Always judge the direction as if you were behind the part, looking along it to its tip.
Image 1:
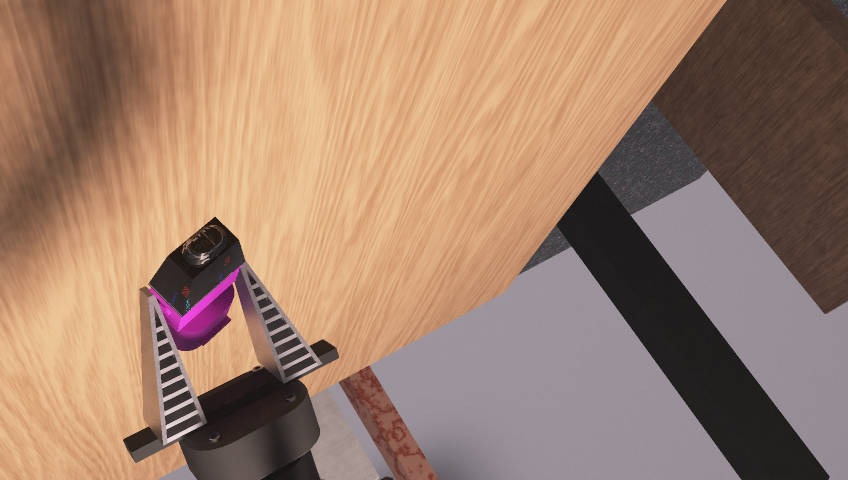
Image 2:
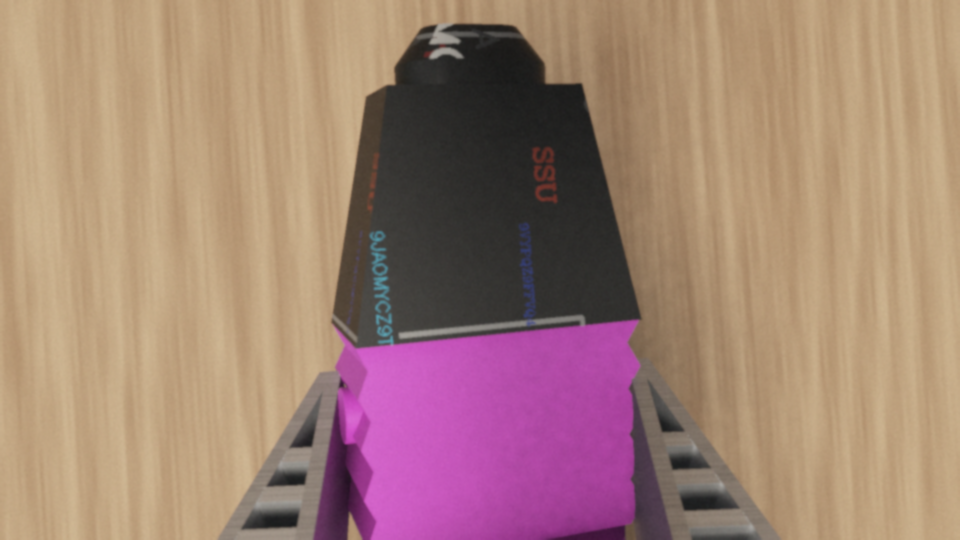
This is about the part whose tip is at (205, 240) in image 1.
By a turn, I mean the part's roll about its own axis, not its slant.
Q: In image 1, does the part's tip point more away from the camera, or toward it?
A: toward
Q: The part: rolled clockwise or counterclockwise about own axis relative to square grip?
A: clockwise
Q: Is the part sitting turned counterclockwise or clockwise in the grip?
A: clockwise
